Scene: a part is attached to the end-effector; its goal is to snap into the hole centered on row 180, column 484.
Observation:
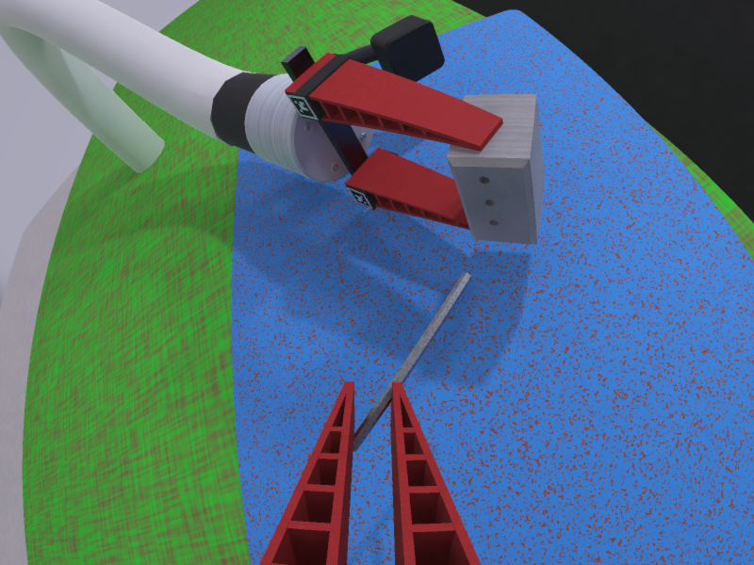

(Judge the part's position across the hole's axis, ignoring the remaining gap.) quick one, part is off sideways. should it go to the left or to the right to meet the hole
to the left
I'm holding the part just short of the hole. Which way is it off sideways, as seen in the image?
Right.
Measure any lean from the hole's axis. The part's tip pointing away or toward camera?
toward
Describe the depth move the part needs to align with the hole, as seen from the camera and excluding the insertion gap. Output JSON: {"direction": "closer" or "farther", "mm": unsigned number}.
{"direction": "closer", "mm": 5}
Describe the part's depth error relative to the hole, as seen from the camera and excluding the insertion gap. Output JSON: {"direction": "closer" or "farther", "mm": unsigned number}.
{"direction": "farther", "mm": 5}
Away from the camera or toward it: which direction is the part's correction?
Toward the camera.
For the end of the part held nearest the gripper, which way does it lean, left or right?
left
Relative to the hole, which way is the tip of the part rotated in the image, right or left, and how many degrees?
Right, 18 degrees
